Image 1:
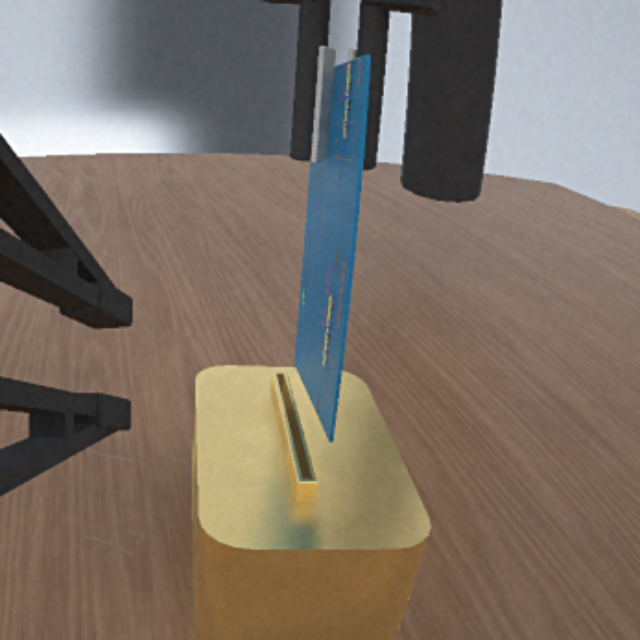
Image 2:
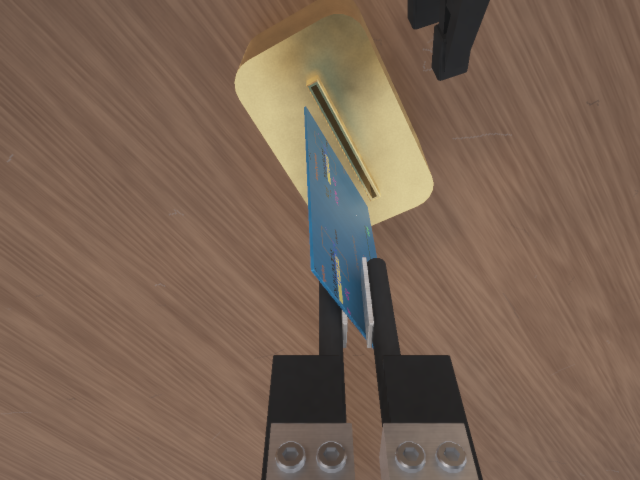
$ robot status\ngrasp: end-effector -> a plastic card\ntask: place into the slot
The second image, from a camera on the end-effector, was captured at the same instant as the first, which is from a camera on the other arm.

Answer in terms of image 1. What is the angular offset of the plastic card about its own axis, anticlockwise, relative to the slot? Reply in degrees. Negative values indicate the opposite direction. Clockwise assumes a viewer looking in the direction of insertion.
0
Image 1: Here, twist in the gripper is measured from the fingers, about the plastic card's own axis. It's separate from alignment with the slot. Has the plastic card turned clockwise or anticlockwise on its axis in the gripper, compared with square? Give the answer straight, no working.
anticlockwise
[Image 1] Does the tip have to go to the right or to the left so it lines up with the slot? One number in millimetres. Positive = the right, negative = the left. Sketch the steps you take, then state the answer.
Tip at (310, 398), slot at (292, 419)
Gap along the axis ≈ 5.6 mm
Pushed straight in, it lands at (308, 416)
Its miss has a component of 15.9 px to the right
Scale that way ≈ 3.72 px/mm
Offset = 15.9 / 3.72 = 4.3 mm
Final answer: -4.3
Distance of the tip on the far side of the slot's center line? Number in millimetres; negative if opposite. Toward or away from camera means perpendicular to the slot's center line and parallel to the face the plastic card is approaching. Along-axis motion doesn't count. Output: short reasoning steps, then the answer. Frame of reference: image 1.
Image 1: tip at (310, 398), slot at (292, 419)
Image 2: tip at (338, 160), slot at (346, 145)
Let g be the gap along the axis, d the offset away from image 1's camera, and s the offset to the right in image 1
s ≈ 4.3 mm
In image 1 it looks 6.2 mm out along the axis: 0.87 g + 0.49 d - 0.01 s = 6.2
In image 2 it looks 5.5 mm out along the axis: 0.43 g + 0.89 d + 0.15 s = 5.5
Solving: g = 5.6 mm, d = 2.7 mm
Final answer: 2.7
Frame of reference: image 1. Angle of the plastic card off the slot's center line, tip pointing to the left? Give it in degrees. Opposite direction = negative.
-1
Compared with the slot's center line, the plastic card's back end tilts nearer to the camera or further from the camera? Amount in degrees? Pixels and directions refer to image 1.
further, 6 degrees
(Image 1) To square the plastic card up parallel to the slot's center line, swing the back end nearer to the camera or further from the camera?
nearer
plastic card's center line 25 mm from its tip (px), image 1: (320, 307)
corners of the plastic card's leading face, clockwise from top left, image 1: (294, 365), (297, 365), (331, 440), (328, 440)
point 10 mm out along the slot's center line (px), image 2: (347, 156)
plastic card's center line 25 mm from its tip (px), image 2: (343, 197)
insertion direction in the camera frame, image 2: [0.00, -0.59, 0.81]
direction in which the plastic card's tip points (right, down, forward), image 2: [-0.04, -0.66, 0.75]
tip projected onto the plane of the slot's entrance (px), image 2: (337, 154)
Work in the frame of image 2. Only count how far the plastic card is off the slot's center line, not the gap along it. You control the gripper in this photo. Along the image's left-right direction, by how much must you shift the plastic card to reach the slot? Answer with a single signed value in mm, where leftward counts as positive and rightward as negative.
-3.7 mm
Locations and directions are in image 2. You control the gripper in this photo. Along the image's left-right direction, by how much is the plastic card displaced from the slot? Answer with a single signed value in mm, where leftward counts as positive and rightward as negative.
+3.7 mm
